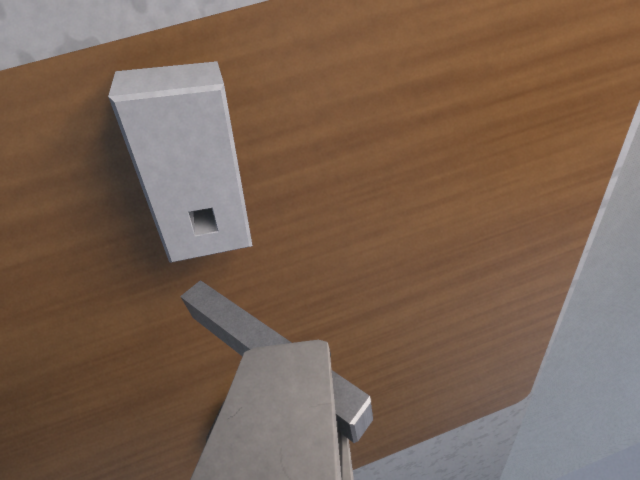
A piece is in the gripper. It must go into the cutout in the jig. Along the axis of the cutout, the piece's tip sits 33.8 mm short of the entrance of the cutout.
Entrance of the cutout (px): (203, 222)
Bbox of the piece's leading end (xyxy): [181, 282, 207, 313]
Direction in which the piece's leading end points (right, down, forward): [-0.77, -0.35, 0.53]
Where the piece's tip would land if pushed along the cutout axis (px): (189, 213)
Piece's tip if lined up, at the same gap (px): (212, 306)

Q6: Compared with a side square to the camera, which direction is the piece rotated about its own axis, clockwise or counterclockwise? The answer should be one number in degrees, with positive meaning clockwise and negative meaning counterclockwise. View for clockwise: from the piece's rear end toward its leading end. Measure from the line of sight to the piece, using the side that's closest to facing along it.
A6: 17

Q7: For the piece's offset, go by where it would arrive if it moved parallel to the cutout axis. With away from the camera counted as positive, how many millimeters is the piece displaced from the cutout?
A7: -3.5 mm

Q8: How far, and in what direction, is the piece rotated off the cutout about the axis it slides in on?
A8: 7 degrees counterclockwise

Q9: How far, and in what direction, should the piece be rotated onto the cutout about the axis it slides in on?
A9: 7 degrees clockwise

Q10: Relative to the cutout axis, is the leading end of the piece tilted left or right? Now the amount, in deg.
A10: Left, 32°

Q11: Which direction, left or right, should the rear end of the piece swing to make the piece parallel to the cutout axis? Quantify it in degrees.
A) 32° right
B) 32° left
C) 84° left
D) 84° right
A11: B

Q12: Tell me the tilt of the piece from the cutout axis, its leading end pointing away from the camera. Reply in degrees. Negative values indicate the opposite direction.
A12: 10

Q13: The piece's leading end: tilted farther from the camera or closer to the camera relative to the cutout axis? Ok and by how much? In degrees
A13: Farther, 10°
